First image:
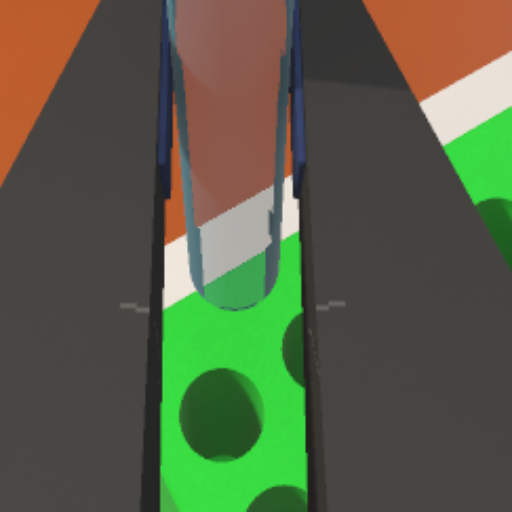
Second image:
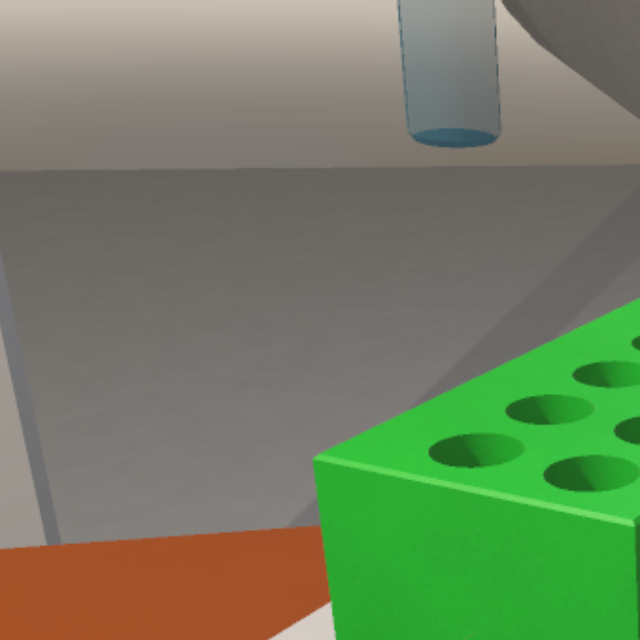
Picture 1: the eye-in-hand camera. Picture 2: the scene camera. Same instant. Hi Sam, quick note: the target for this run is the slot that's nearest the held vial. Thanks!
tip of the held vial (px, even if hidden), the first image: (234, 265)
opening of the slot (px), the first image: (221, 413)
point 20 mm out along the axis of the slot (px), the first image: (220, 366)
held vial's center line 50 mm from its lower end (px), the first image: (231, 83)
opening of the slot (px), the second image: (477, 449)
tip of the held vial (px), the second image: (455, 137)
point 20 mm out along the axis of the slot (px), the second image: (466, 321)
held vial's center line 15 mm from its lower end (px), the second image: (448, 27)
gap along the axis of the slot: 45.4 mm
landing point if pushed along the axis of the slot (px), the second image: (478, 439)
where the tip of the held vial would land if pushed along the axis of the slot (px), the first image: (234, 388)
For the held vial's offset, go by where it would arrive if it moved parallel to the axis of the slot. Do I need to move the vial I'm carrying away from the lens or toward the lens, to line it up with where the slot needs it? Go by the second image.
I need to move it toward the lens.
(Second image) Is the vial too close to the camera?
No.
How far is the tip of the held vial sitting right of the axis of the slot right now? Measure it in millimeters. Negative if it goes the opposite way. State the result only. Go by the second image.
0.4
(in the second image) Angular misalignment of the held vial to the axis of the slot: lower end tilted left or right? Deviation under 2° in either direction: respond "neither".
neither
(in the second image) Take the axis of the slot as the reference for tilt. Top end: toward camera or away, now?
toward
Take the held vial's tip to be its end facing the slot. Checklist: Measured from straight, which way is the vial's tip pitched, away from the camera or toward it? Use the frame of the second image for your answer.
The tip is pitched 3° away from the camera.
